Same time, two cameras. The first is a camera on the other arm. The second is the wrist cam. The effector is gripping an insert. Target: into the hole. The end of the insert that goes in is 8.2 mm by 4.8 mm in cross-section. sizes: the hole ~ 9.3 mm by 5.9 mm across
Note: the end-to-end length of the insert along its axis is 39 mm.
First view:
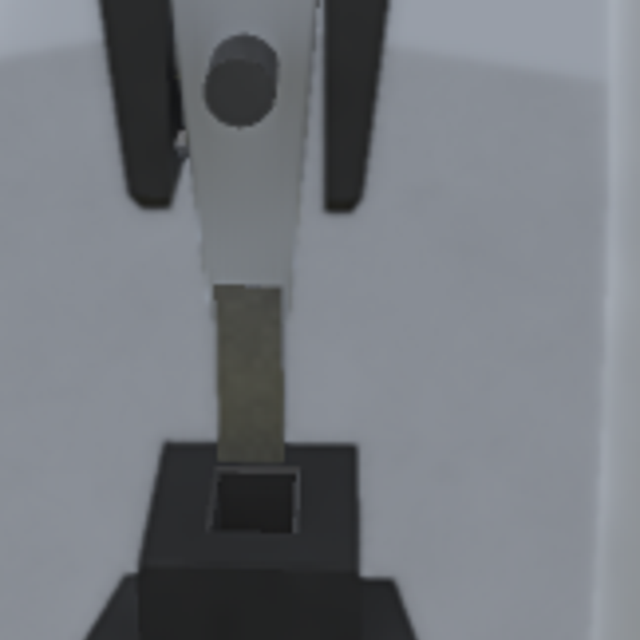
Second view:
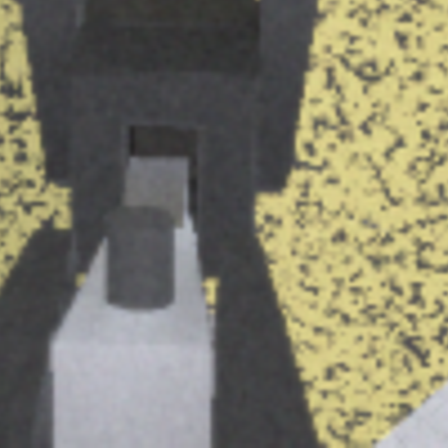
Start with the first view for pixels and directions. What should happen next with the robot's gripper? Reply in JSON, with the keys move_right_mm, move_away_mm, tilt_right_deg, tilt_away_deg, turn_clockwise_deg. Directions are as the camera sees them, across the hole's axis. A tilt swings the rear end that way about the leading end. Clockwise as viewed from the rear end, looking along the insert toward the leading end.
{"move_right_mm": 0.0, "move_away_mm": 0.0, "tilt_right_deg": 0, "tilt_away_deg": 0, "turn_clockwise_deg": 0}
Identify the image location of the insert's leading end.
(253, 438)
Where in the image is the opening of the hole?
(254, 498)
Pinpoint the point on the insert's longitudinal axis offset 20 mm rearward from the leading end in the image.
(250, 188)
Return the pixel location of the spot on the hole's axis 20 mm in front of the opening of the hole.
(251, 255)
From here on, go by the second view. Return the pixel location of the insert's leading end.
(159, 202)
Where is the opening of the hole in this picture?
(162, 178)
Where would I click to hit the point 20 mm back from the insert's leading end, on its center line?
(147, 307)
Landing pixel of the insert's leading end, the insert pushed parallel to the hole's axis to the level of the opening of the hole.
(162, 178)
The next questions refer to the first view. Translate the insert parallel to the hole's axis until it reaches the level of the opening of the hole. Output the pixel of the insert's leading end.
(254, 498)
